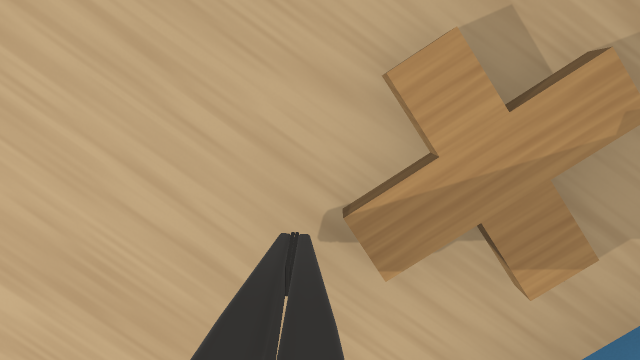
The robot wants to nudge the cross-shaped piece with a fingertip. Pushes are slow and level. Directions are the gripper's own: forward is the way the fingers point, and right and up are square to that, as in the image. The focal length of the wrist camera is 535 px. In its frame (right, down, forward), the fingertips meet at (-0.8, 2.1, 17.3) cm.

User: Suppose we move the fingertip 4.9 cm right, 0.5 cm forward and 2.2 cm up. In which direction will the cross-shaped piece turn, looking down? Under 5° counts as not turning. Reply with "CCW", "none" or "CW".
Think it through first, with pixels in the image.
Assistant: The push goes from (294, 245) to (450, 182).
In the image, it goes mostly right.
The center of mass is at (487, 165).
The push's line passes through the center of mass.
Pushing right, through the center of mass, slides it with almost no turn.
Answer: none
